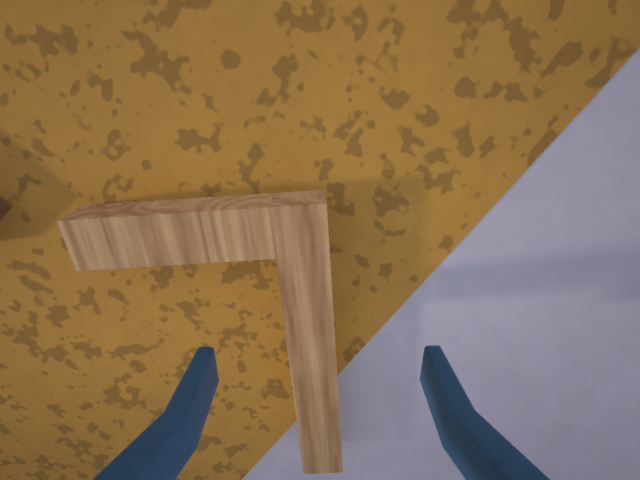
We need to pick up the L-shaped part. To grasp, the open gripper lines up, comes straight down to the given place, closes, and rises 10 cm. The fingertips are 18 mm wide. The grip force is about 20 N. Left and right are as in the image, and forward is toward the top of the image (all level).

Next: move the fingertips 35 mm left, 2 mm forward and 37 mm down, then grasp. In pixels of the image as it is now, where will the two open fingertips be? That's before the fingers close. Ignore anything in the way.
(159, 305) and (325, 304)

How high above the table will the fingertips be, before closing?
2 mm

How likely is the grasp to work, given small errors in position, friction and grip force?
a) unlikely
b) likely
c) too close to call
a

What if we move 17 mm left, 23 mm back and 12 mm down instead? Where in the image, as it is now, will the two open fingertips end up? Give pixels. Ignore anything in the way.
(189, 386) and (367, 385)
